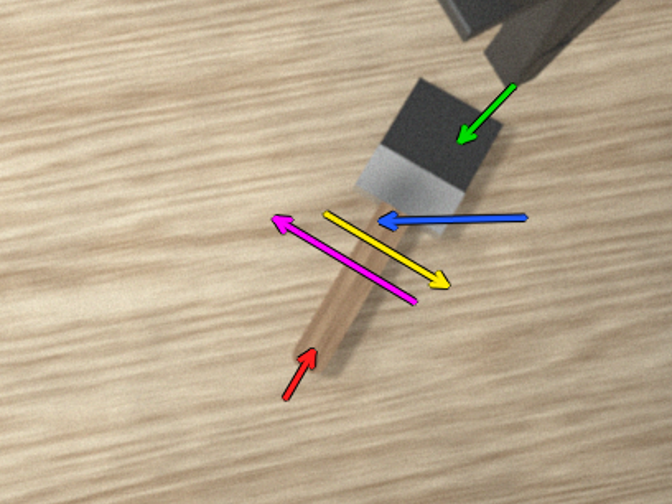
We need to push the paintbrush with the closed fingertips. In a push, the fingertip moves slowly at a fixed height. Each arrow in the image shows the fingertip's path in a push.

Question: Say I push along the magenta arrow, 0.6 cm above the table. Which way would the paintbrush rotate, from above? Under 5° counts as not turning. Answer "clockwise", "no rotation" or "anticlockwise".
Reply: clockwise

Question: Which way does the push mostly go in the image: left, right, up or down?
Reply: left

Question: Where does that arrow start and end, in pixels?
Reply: From (414, 301) to (275, 218)
